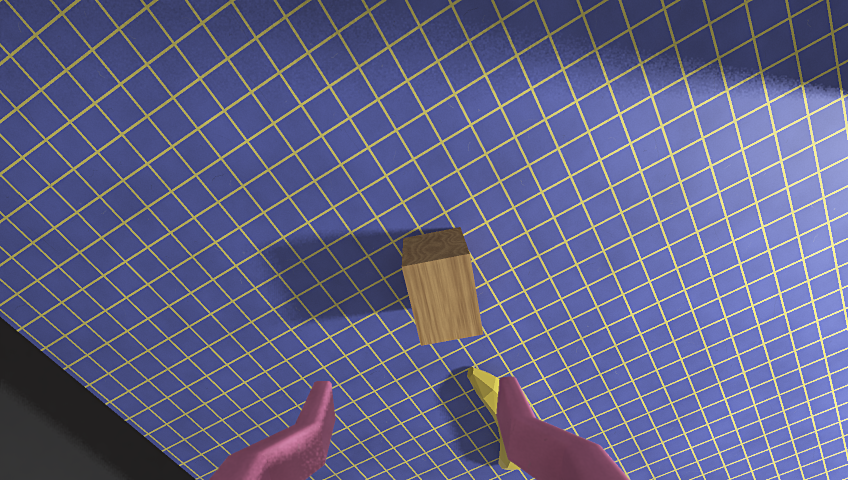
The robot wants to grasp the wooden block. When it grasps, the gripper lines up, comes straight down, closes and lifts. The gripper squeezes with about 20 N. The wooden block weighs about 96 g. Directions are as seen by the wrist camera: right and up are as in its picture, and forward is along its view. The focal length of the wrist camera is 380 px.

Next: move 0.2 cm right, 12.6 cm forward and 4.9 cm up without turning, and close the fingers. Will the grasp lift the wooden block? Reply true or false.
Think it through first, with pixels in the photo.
Open fingertips: (378, 257) and (465, 256)
Their height above the table: 3.4 cm
Way in: a finger hits the wooden block at (471, 280).
Answer: false

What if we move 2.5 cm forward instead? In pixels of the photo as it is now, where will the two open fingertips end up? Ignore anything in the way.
(346, 378) and (486, 374)

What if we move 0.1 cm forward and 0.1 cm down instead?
(334, 403) and (497, 399)

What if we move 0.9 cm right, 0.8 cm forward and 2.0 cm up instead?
(359, 343) and (514, 339)

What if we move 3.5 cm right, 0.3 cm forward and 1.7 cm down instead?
(426, 440) and (585, 436)

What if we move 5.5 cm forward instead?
(358, 357) and (477, 354)

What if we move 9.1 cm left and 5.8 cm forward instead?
(190, 355) and (308, 353)

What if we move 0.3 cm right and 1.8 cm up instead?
(341, 353) and (505, 350)
